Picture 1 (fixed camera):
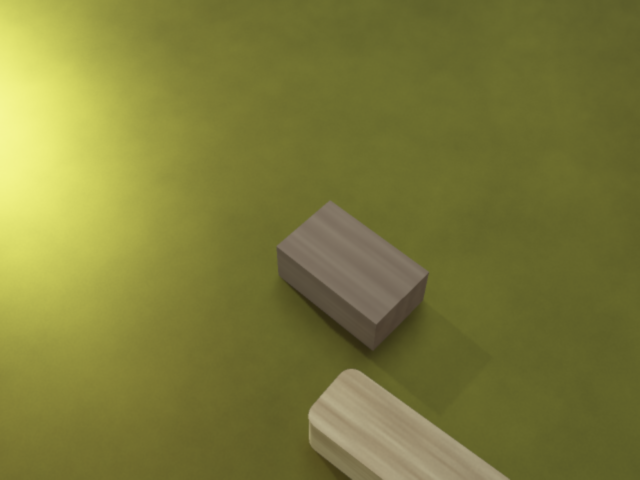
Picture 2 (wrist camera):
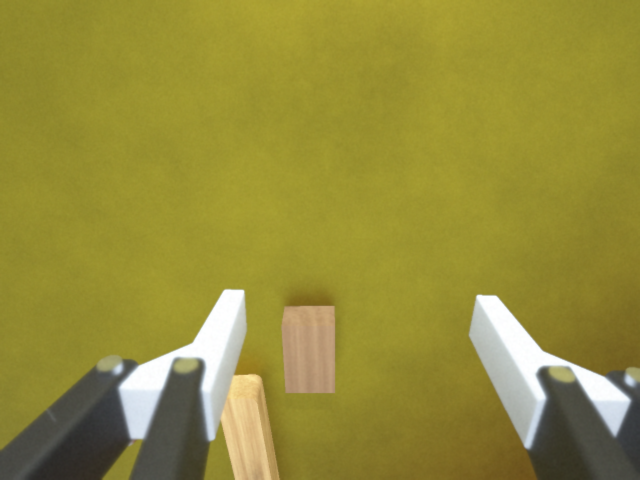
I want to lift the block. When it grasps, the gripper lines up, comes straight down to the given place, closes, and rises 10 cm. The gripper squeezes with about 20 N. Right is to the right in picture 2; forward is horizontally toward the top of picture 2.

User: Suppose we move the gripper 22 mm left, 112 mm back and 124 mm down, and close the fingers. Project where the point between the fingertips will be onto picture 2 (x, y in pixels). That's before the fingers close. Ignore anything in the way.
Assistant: (306, 348)

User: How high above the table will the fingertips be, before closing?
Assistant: 14 mm

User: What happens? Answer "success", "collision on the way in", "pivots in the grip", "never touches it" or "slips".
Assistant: success

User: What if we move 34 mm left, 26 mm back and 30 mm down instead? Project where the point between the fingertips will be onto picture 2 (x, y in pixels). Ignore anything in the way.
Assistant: (258, 325)

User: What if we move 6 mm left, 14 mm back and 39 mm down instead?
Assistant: (335, 285)

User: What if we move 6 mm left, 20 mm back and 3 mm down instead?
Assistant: (336, 364)

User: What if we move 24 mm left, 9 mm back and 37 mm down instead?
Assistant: (285, 275)
